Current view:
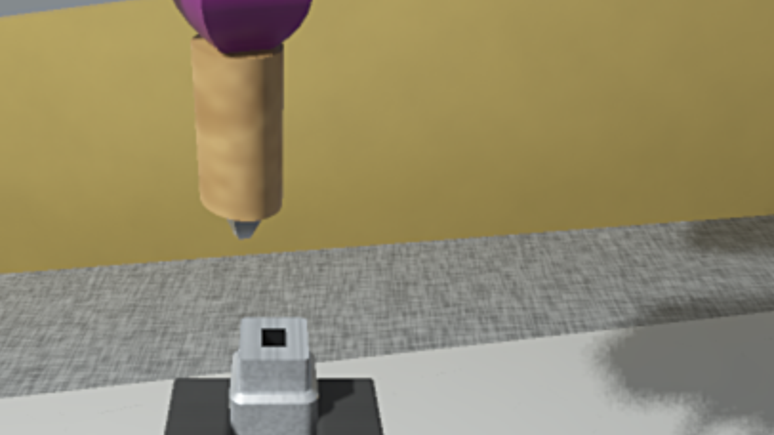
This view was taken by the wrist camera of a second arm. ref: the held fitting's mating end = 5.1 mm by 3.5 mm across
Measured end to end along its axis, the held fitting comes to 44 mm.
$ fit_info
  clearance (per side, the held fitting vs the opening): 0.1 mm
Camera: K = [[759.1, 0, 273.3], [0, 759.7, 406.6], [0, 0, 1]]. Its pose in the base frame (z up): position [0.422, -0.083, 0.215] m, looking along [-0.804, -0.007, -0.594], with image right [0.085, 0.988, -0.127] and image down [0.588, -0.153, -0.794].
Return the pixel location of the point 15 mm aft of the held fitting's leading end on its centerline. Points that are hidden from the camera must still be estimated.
(238, 111)

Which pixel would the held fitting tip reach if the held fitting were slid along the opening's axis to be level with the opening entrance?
(245, 366)

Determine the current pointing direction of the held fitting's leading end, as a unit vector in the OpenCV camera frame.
[0.00, 0.78, 0.63]

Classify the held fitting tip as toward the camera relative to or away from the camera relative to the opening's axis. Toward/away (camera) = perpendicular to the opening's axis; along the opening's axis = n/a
toward

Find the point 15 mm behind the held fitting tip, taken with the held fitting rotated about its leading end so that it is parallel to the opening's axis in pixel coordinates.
(238, 110)

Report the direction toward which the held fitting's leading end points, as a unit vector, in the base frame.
[-0.04, -0.13, -0.99]

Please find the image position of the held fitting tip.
(241, 234)

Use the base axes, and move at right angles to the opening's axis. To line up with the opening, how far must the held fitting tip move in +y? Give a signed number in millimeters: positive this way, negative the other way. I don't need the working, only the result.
4.6

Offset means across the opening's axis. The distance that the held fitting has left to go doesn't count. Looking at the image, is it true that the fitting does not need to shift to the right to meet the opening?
No

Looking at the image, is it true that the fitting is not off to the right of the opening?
Yes

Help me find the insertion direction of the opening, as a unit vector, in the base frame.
[-0.01, -0.13, -0.99]

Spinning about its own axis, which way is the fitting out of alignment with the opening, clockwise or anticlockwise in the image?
It's out anticlockwise.

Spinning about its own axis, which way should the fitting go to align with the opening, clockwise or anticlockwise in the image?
It should go clockwise.

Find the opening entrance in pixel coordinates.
(273, 337)

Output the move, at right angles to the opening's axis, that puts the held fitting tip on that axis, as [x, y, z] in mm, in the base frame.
[-7.2, 4.6, -0.5]

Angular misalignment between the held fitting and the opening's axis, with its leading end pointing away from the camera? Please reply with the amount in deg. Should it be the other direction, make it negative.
2

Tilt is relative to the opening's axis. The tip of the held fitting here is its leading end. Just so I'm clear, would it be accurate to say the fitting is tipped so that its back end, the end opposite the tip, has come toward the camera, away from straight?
Yes

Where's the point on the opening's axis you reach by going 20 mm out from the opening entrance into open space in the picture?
(273, 208)
